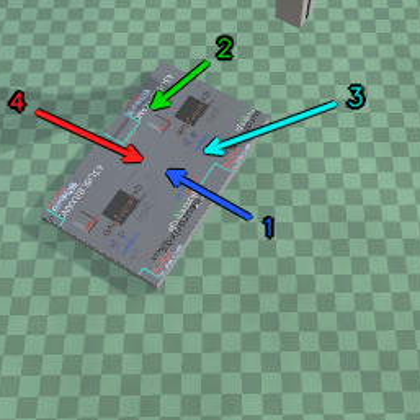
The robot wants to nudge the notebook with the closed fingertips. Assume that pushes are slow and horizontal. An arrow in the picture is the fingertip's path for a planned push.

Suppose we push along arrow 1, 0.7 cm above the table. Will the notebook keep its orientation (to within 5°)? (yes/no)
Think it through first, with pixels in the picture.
The push goes from (249, 217) to (169, 172).
In the picture, it goes mostly left.
The center of mass is at (160, 167).
The push's line passes through the center of mass.
Pushing left, through the center of mass, slides it with almost no turn.
Answer: yes
